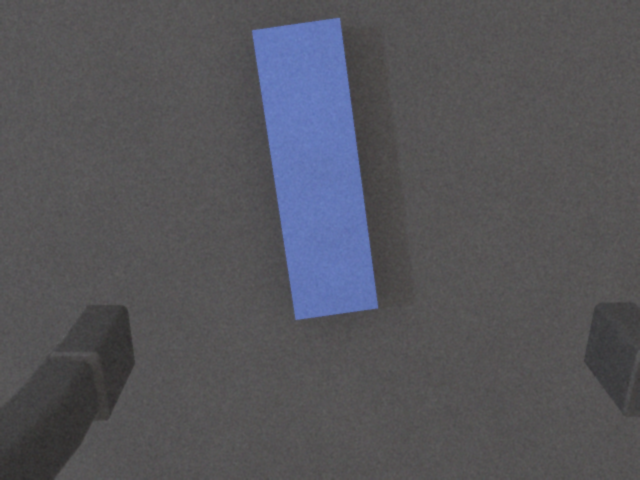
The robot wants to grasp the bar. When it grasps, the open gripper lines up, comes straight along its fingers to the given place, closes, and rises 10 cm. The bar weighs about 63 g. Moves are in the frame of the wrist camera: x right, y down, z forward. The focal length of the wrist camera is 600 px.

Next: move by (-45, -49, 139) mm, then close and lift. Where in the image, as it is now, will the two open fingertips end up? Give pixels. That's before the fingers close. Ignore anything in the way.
(128, 170) and (342, 170)

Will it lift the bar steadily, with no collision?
No

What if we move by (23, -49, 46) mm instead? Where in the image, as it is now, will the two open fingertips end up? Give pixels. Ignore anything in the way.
(266, 135) and (598, 134)

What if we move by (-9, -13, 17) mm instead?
(117, 265) and (518, 264)

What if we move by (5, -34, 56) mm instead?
(207, 192) and (519, 191)
